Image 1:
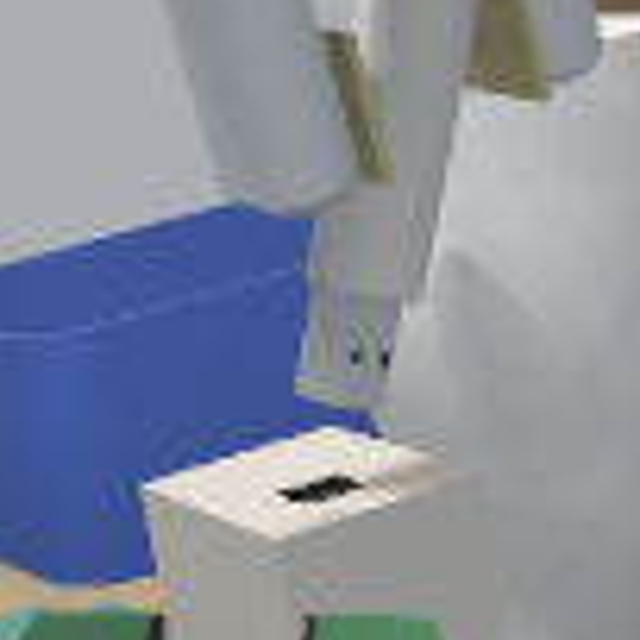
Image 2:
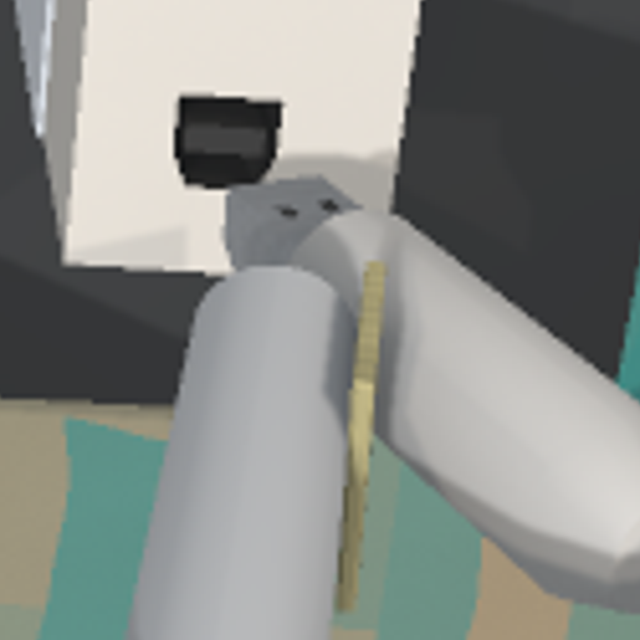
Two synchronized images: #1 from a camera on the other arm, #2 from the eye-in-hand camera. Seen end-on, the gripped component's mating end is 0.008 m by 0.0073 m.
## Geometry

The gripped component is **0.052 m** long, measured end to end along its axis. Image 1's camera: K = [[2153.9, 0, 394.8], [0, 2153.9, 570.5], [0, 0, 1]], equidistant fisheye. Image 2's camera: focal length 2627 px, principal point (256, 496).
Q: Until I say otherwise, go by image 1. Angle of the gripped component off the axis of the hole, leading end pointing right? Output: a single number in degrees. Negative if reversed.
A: -20
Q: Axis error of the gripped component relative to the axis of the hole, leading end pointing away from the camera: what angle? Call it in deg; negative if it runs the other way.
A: -8
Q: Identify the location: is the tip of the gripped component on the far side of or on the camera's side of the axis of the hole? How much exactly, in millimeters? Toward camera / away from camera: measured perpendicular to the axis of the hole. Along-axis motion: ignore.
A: camera's side, 2 mm
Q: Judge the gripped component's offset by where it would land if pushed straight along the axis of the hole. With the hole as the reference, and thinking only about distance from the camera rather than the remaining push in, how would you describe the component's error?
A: Closer to the camera than the target
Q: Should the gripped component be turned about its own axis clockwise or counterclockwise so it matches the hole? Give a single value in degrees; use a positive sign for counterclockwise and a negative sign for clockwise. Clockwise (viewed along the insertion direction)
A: -3
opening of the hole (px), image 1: (322, 489)
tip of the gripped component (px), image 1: (342, 404)
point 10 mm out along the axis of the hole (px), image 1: (307, 401)
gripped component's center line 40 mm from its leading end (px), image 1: (411, 36)
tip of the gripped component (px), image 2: (268, 223)
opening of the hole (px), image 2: (226, 143)
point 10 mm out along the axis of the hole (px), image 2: (241, 186)
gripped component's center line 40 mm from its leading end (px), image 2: (556, 467)
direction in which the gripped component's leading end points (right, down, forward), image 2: [-0.47, -0.47, 0.75]
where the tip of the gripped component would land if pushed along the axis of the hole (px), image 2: (253, 181)
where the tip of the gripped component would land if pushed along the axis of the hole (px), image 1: (356, 487)
